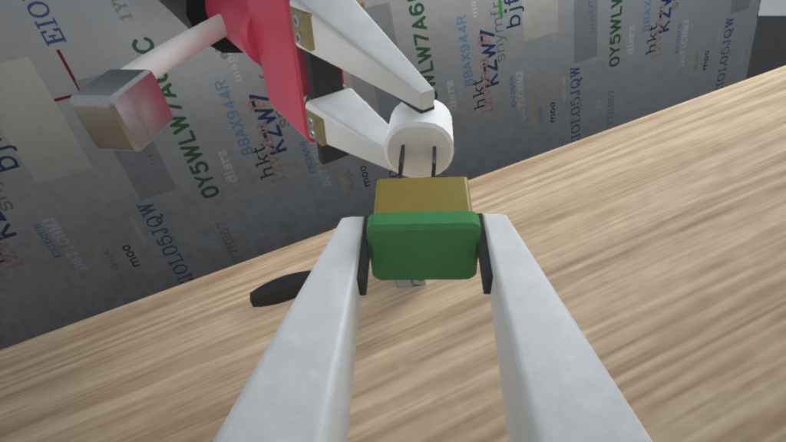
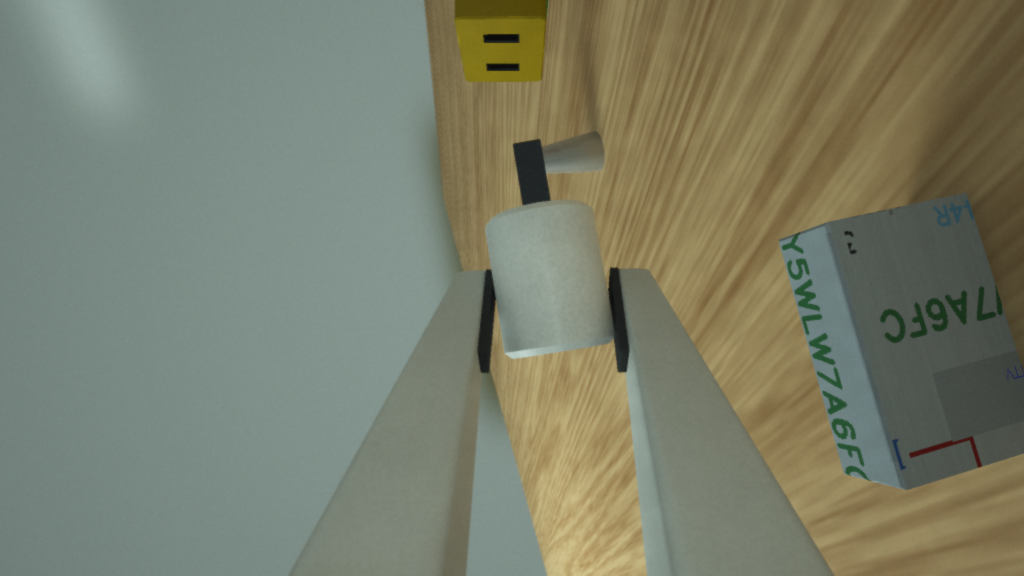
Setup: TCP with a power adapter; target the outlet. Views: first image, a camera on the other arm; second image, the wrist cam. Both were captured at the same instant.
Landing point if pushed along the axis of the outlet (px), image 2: [526, 49]
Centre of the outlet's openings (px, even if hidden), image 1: [422, 202]
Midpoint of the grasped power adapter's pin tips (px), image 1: [417, 170]
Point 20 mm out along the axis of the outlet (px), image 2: [502, 131]

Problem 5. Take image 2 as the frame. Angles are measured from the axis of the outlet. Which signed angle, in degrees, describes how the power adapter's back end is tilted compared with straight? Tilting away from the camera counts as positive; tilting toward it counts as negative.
+2°

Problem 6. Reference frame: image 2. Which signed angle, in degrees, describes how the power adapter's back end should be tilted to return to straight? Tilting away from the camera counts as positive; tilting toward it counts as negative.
-2°

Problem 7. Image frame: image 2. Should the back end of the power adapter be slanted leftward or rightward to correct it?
It should be slanted leftward.

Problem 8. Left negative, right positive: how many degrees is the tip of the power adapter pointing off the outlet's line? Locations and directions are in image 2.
-9°

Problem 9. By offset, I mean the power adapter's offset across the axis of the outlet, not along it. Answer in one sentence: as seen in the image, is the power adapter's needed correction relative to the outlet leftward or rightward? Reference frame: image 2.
Its needed correction is leftward.

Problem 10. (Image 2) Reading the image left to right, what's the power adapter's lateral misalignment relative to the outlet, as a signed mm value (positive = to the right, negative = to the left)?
+6.0 mm
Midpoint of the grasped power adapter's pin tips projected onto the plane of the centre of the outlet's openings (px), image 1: [417, 215]
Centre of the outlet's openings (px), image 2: [502, 53]
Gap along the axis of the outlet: 0.0258 m
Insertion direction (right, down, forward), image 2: [0.00, -0.99, 0.14]
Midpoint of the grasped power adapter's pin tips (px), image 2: [527, 151]

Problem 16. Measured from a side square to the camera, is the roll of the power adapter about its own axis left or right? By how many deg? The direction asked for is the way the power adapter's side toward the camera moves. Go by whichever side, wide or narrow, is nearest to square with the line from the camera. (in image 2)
Right, 1 degree
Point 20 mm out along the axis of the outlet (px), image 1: [421, 166]

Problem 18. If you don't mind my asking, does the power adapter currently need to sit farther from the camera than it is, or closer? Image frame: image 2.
farther

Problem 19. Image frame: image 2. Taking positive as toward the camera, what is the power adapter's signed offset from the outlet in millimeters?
+1.9 mm

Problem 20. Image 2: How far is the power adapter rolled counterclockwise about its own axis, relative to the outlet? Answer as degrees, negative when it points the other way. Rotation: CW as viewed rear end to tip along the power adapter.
+3

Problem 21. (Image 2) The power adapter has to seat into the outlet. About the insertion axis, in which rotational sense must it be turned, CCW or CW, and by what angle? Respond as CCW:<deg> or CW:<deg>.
CW:3
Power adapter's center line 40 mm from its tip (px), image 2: [555, 319]
